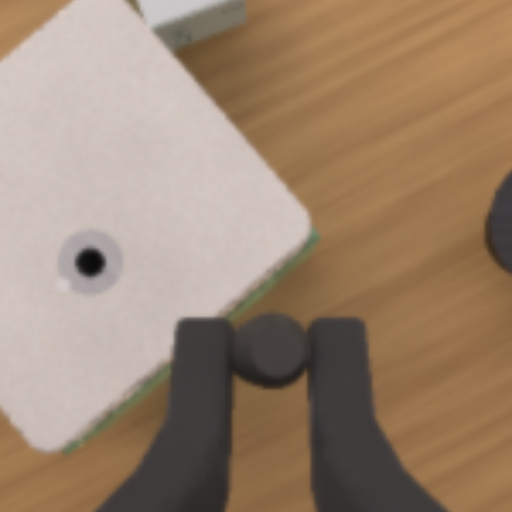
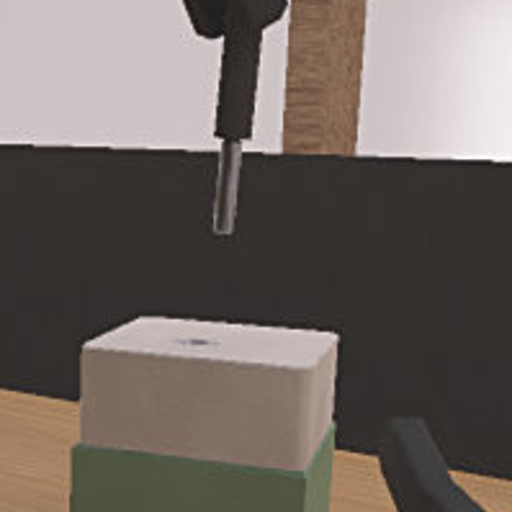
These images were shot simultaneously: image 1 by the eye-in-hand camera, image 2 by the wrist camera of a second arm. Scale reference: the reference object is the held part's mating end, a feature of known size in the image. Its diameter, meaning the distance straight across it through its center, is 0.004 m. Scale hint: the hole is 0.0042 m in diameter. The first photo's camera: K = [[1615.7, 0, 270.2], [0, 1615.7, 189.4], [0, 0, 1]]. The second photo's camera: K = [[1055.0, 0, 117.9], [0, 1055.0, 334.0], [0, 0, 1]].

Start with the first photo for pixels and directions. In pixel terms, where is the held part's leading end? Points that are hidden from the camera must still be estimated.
(251,352)

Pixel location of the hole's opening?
(90,262)

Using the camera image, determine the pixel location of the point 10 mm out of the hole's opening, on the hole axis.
(82,259)

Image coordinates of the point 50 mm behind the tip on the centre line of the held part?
(275,350)

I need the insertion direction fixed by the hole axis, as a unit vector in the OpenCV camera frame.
[0.00, 0.08, 1.00]

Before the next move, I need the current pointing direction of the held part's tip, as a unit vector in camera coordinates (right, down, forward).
[-0.06, 0.10, 0.99]

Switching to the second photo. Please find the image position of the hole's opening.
(199,342)

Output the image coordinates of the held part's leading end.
(222,233)

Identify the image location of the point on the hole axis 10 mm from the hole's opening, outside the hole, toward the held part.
(201,297)

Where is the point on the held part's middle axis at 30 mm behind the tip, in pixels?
(239,74)

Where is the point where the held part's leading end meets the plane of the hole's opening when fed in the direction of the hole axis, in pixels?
(215,365)

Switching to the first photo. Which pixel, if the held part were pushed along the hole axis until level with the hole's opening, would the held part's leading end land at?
(253,349)

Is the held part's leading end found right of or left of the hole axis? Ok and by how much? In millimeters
Right, 22.5 mm

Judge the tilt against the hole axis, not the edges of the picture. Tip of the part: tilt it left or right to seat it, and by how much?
Right by 3°

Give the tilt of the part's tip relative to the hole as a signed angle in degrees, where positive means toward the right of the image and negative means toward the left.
-3°

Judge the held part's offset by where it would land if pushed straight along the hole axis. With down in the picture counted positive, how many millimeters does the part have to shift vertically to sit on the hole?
-11.9 mm

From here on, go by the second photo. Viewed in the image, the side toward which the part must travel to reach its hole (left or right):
Left

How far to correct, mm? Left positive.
3.7 mm
